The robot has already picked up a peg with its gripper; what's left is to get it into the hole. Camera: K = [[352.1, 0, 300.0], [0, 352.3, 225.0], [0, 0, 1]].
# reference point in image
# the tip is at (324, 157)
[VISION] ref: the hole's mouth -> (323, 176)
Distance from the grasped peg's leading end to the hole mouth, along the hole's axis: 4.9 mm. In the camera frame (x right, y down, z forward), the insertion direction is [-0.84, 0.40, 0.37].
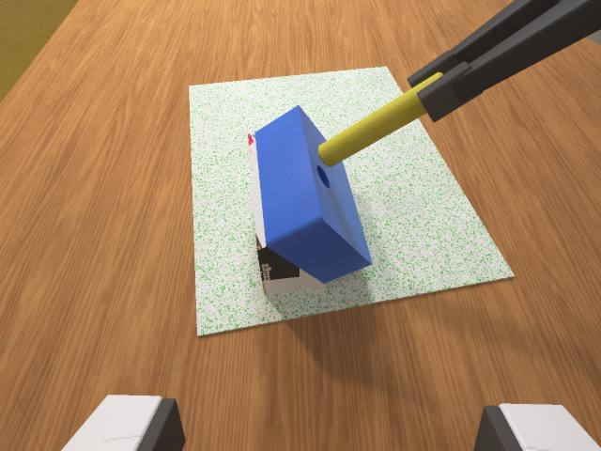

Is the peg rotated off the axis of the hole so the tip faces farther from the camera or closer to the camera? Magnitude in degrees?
Farther, 9°
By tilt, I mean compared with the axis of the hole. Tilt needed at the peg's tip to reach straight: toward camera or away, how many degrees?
Toward, 9°
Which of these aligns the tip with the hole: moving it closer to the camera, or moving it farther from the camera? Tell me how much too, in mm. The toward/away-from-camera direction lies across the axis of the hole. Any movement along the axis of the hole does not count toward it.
Can't tell exactly from this view: somewhere between 6 mm closer and 4 mm farther. I'd look again from closer, or from another side.
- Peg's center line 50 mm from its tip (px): (397, 113)
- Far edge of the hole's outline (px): (326, 175)
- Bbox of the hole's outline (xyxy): [316, 165, 329, 188]
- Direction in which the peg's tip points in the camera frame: [-0.77, 0.37, 0.52]
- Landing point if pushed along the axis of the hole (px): (317, 160)
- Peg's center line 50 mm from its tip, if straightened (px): (400, 115)
